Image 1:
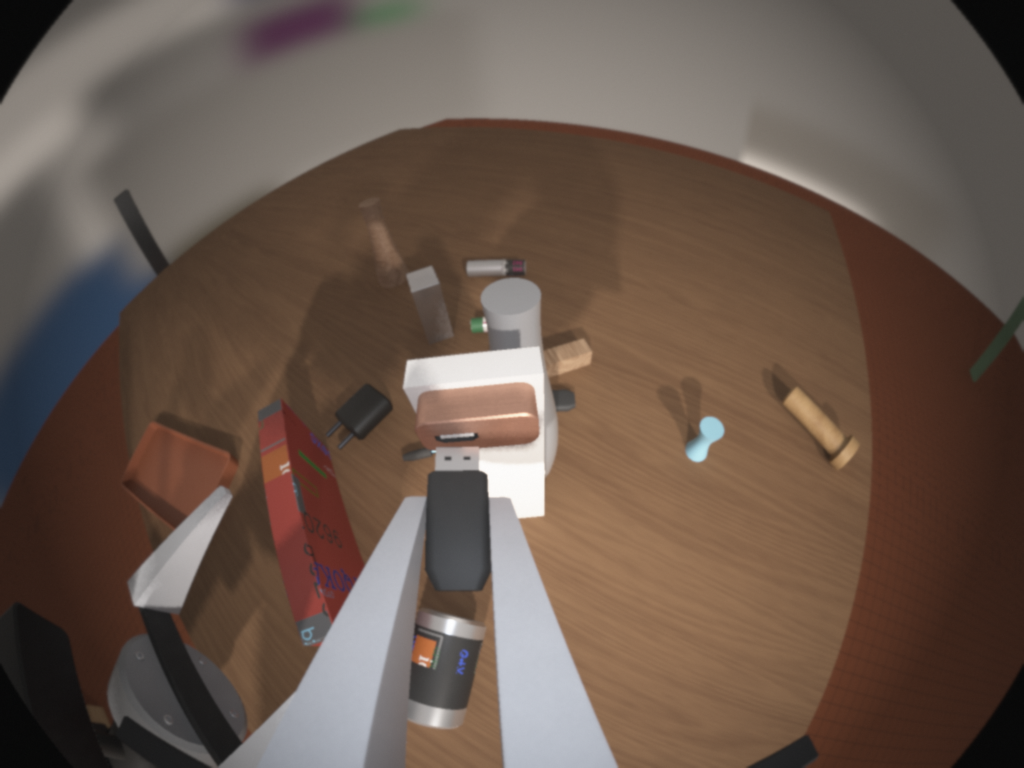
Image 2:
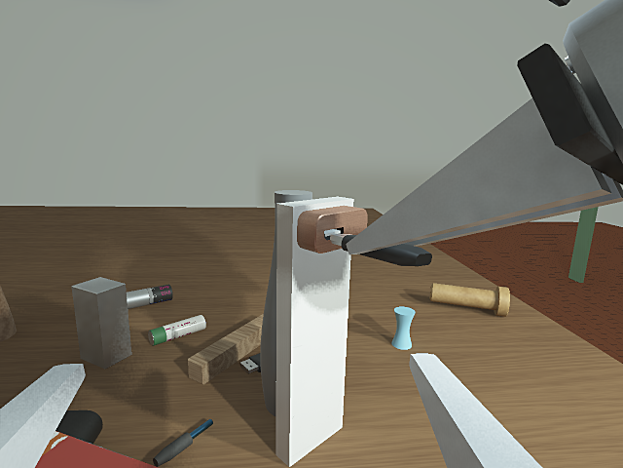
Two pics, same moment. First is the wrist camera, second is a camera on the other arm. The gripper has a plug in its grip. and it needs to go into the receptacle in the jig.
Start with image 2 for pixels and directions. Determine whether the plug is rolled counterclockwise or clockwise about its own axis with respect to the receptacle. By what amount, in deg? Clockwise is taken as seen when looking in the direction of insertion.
clockwise, 7.7 degrees

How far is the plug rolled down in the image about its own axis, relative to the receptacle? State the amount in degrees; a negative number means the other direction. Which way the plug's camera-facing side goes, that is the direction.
-7.7

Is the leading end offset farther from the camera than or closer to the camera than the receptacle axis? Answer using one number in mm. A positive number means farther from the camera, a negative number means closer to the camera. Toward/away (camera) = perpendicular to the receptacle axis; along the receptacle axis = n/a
0.5
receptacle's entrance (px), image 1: [457, 438]
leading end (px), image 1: [458, 449]
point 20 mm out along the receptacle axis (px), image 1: [456, 494]
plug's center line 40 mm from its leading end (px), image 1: [458, 571]
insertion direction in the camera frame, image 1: [-0.06, -0.78, 0.62]
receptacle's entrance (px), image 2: [334, 233]
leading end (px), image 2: [339, 238]
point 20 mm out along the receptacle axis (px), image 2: [366, 241]
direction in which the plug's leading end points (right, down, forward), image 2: [-0.70, -0.18, 0.69]
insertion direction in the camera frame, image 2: [-0.70, -0.18, 0.69]
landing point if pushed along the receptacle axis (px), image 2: [333, 237]
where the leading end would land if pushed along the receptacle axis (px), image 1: [458, 440]

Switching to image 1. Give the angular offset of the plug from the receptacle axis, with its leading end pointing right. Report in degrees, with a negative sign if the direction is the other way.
0.0
